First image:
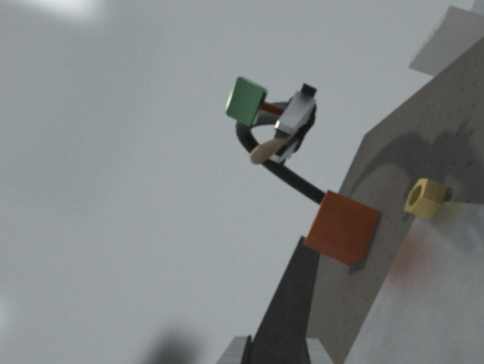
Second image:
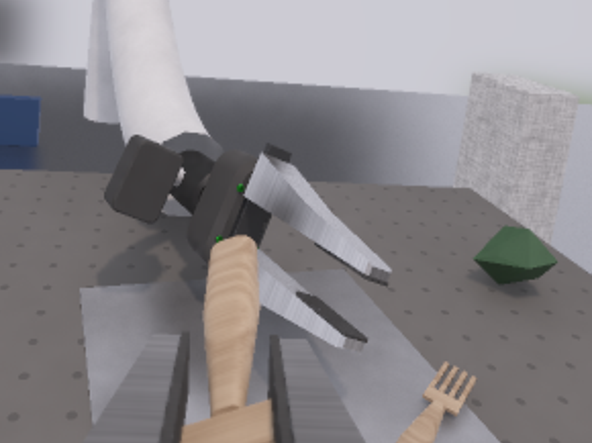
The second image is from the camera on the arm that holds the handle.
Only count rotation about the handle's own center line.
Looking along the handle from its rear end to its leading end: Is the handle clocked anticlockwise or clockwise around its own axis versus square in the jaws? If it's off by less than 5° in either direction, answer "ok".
Anticlockwise

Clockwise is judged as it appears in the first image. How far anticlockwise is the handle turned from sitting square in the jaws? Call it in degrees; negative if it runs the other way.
-21.2

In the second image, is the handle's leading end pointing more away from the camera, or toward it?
Away

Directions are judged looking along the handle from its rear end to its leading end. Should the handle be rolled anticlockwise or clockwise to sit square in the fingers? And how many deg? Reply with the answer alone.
Clockwise, 21.2°

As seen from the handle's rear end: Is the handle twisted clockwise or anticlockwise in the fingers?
Anticlockwise
